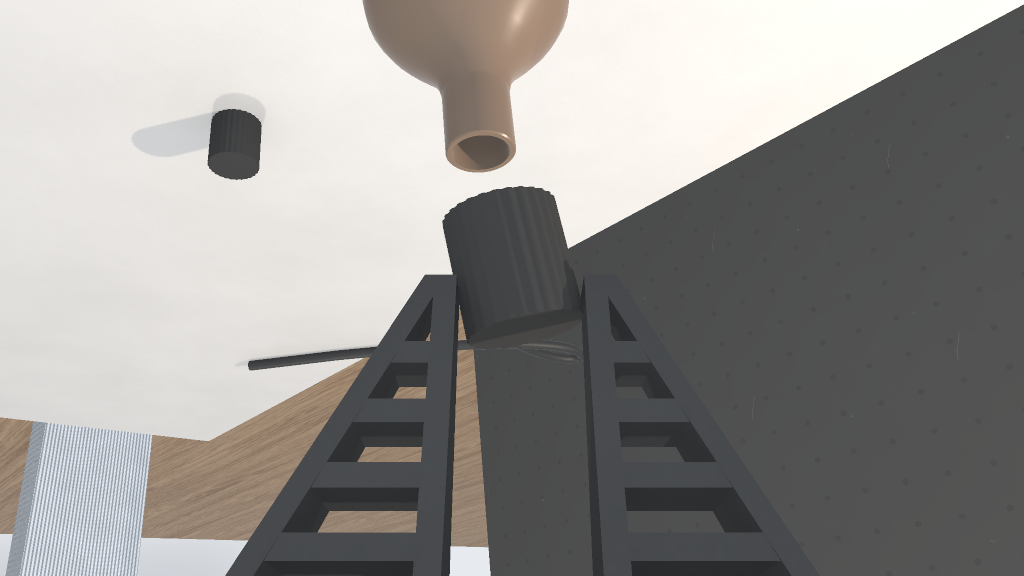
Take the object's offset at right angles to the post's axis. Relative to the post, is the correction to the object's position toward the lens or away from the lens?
Away from the lens

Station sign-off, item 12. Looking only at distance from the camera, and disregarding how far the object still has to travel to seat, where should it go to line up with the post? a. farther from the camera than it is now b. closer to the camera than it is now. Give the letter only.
a

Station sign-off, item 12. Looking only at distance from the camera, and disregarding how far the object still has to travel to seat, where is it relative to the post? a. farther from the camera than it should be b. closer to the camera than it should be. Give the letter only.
b

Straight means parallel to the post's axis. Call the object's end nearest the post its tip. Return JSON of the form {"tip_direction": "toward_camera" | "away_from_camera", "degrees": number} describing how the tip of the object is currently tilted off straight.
{"tip_direction": "toward_camera", "degrees": 8}

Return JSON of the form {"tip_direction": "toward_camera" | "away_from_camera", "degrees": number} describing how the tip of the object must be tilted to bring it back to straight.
{"tip_direction": "away_from_camera", "degrees": 8}

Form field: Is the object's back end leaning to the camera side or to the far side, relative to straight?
The back end leans 8° to the far side.

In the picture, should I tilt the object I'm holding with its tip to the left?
No

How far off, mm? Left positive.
-1.9 mm

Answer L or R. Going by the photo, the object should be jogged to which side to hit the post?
L
